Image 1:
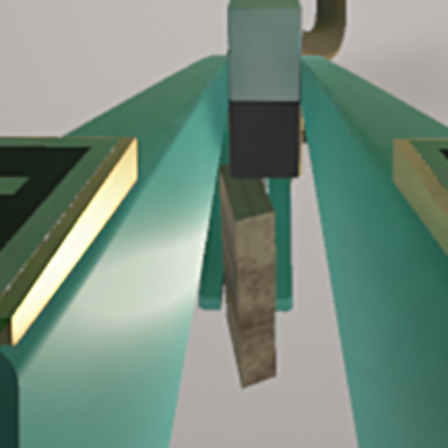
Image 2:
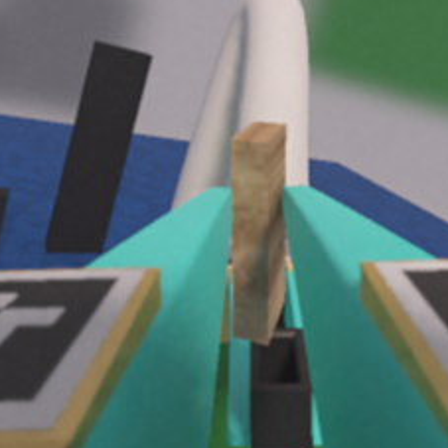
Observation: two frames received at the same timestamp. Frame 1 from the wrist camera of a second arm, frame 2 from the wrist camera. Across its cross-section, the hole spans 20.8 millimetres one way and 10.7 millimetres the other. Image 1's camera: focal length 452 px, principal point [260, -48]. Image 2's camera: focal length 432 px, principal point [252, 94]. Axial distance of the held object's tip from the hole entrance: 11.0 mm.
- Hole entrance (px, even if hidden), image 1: [264, 145]
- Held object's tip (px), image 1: [245, 187]
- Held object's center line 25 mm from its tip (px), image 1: [247, 258]
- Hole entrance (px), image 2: [278, 355]
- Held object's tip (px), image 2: [260, 317]
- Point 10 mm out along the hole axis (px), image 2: [278, 324]
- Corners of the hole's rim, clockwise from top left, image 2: [260, 334], [293, 333], [299, 381], [261, 381]
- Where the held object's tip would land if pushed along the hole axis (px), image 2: [260, 351]
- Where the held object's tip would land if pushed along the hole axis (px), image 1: [244, 150]
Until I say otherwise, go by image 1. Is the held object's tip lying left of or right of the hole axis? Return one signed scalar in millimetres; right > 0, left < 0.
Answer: -5
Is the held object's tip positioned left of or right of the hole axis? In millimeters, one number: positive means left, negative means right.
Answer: 5
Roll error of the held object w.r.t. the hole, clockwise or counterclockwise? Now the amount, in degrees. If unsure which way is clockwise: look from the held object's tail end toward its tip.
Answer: 17.2 degrees clockwise
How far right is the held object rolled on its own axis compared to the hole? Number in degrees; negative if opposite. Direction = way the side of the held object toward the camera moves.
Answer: 17.2
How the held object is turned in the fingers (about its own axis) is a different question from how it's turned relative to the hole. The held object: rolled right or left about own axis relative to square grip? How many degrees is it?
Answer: 17.3 degrees right
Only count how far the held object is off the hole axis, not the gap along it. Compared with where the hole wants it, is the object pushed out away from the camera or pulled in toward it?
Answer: Pulled in
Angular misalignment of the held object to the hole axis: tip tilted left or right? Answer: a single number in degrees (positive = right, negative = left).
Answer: -1.0
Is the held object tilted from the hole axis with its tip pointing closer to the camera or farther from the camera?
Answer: Closer
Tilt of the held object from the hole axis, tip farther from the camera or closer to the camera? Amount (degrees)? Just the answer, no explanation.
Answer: 5.8 degrees closer
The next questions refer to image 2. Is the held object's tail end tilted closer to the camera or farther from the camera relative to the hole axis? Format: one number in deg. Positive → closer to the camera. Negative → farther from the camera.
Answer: 5.8
